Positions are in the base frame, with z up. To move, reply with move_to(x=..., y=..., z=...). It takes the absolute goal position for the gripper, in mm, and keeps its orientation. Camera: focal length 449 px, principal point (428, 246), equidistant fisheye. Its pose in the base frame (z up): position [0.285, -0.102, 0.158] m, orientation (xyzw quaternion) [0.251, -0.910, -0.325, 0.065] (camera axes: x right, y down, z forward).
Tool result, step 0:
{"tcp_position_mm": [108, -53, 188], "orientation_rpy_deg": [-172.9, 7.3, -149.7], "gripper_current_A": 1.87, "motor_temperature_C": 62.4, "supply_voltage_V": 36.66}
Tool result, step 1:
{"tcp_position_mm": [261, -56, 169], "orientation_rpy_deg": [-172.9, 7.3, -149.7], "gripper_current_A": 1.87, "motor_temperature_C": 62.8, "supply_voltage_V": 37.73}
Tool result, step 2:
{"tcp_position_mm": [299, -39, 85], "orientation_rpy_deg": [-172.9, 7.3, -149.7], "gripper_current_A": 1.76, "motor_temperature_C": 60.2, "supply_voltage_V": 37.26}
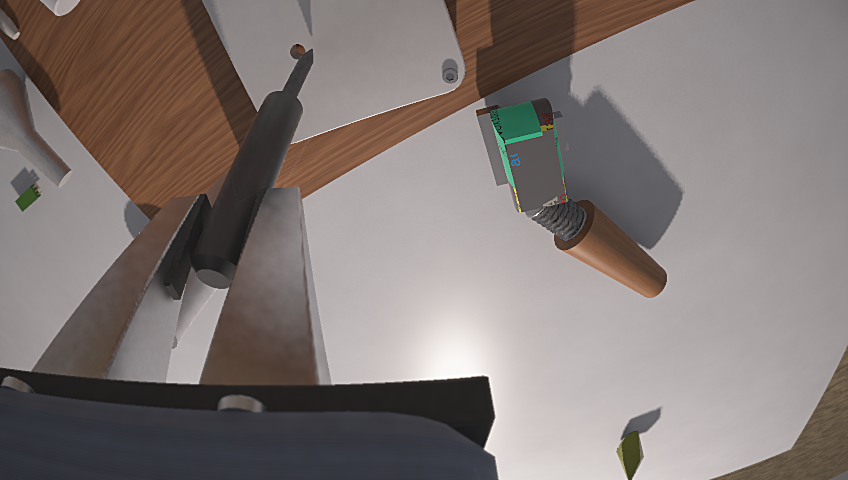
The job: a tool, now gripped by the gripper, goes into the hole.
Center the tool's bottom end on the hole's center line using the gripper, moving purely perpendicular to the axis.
move_to(x=303, y=-35, z=85)
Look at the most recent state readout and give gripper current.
1.76 A
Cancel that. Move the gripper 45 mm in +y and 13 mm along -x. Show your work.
Now at [299, -39, 85]
Move by [-13, 45, 0]
x: 299 - 13 = 286
y: -39 + 45 = 6
z: 85 + 0 = 85
So: move_to(x=286, y=6, z=85)
